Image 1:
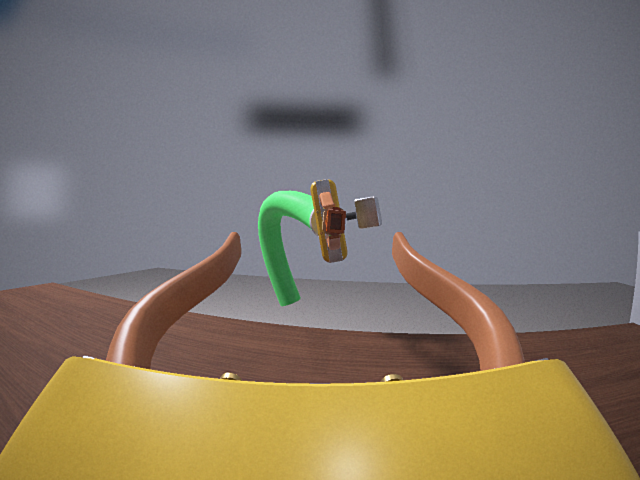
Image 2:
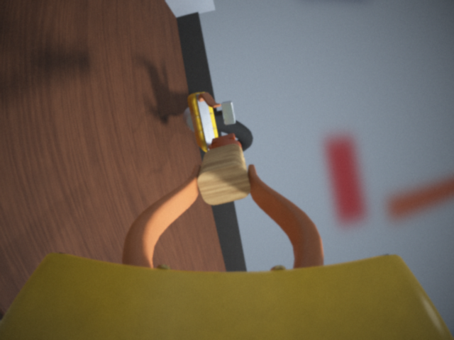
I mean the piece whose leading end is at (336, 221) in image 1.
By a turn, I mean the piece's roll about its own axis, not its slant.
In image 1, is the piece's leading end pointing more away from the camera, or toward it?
Toward
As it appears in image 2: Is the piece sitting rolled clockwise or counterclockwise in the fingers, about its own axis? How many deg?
Counterclockwise, 15°
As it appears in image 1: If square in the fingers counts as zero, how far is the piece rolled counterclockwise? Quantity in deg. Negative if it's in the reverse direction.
-15
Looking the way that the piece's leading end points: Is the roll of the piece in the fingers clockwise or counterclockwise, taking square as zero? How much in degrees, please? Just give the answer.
Counterclockwise, 15°
